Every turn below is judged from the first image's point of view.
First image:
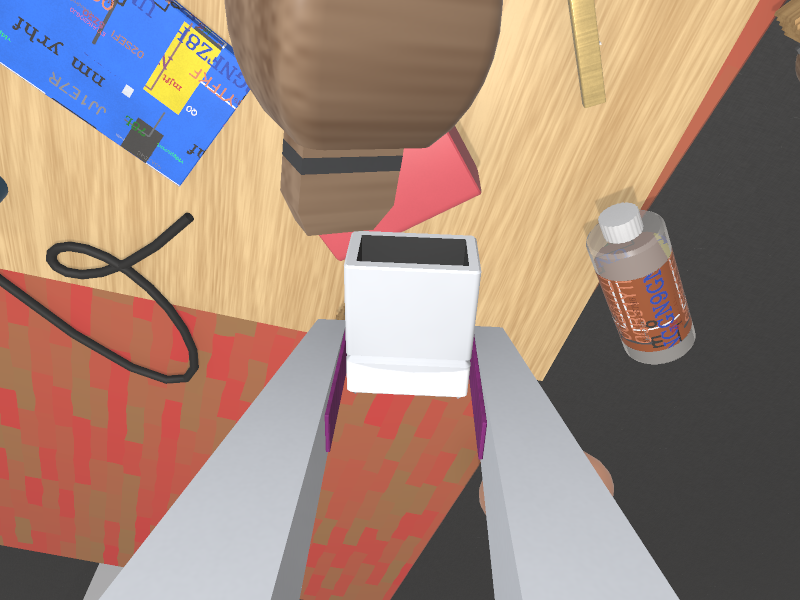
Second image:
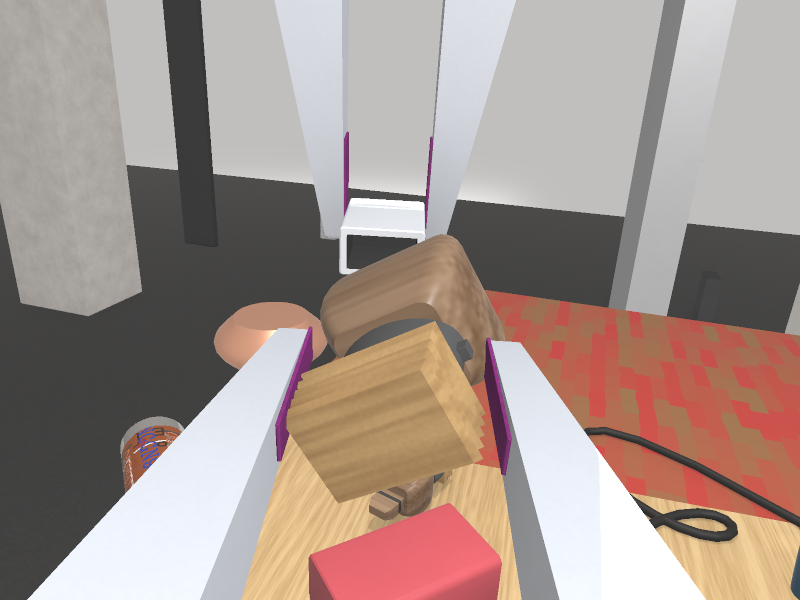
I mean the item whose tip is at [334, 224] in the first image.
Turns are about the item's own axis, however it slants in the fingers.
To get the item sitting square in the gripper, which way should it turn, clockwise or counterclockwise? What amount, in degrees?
Clockwise, 31°
